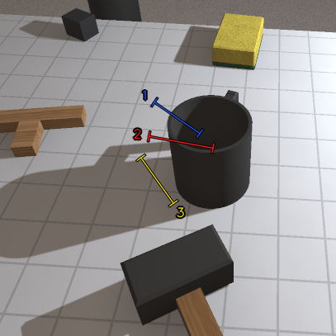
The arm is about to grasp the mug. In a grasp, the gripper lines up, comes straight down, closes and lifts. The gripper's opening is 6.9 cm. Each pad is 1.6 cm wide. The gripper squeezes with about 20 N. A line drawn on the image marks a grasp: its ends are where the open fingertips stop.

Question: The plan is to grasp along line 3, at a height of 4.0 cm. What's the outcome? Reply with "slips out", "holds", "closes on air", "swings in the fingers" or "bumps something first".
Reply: closes on air
